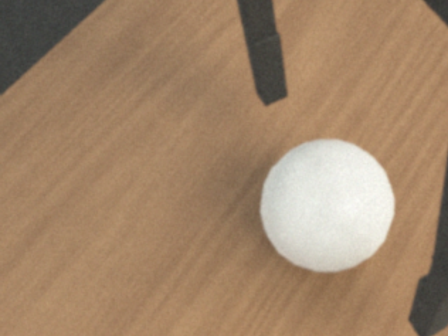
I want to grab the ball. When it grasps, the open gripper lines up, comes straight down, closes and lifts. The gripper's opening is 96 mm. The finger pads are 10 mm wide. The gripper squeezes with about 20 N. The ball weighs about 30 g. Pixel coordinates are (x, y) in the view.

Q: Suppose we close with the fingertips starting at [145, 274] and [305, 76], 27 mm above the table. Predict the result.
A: The fingers miss it, and close on air.
